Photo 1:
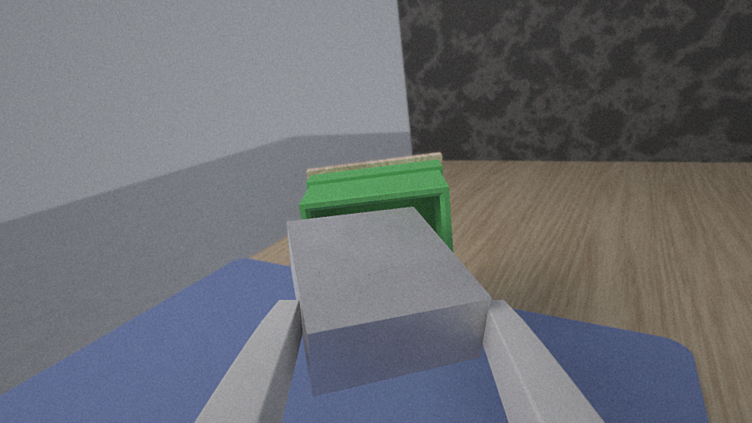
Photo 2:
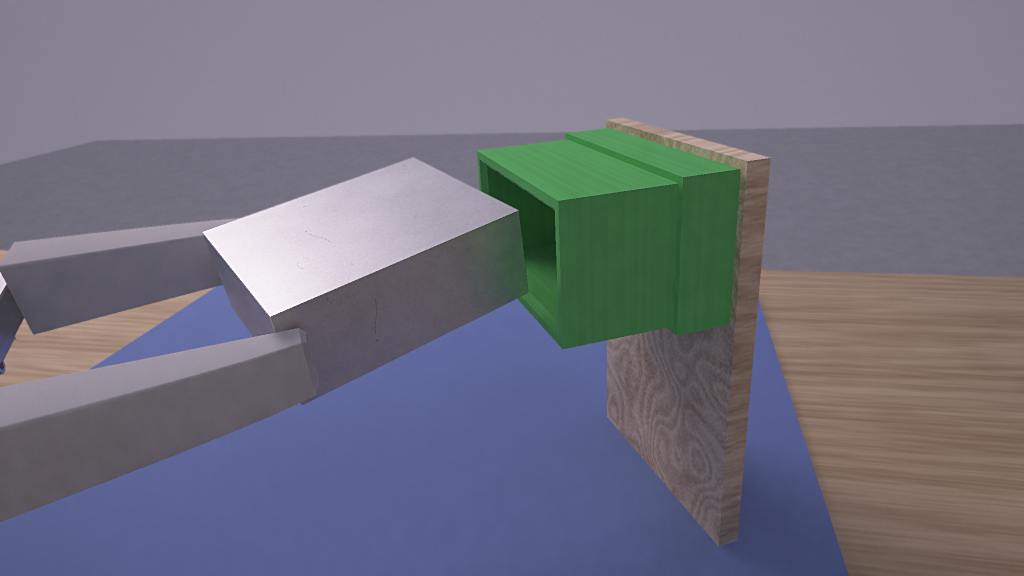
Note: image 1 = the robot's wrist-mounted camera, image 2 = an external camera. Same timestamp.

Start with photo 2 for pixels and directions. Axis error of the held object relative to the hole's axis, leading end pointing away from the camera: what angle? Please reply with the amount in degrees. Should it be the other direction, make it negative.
13

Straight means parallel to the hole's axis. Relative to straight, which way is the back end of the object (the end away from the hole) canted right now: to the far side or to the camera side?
Camera side

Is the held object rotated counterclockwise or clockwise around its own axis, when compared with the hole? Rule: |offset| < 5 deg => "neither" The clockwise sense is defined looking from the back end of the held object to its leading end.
Clockwise

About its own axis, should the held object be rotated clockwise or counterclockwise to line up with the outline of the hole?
Counterclockwise

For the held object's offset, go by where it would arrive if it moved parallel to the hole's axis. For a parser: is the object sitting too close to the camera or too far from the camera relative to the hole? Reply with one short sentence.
It is too far from the camera.

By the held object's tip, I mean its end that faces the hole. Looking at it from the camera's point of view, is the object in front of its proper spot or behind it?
behind

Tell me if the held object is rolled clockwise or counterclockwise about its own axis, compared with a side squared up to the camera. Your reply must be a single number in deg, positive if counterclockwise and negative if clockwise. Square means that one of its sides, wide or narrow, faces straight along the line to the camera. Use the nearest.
-29

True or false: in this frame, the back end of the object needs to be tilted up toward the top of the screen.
True

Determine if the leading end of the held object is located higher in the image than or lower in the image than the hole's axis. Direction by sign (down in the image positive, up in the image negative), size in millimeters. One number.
-7.4

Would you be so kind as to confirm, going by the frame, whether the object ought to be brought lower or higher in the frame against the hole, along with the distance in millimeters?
Lower, 7.4 mm
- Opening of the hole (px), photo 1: (378, 234)
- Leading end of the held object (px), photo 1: (353, 238)
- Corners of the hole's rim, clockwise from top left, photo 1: (309, 212), (440, 196), (444, 255), (320, 269)
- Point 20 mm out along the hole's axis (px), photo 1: (378, 252)
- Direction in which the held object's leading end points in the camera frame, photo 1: [-0.28, -0.43, 0.86]
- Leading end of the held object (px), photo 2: (467, 220)
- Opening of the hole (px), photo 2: (514, 238)
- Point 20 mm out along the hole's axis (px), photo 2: (449, 248)
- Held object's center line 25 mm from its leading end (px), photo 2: (395, 250)
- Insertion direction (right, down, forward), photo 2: [0.95, -0.17, 0.27]
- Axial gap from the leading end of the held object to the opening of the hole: 11.2 mm
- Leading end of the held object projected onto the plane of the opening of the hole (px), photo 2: (502, 215)
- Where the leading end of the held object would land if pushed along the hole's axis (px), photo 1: (354, 229)

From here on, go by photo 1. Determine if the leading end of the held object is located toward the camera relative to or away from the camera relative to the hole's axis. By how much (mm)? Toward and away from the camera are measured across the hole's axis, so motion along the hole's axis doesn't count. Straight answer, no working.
1.6 mm toward

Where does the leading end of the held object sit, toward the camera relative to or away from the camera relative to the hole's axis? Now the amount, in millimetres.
1.6 mm toward
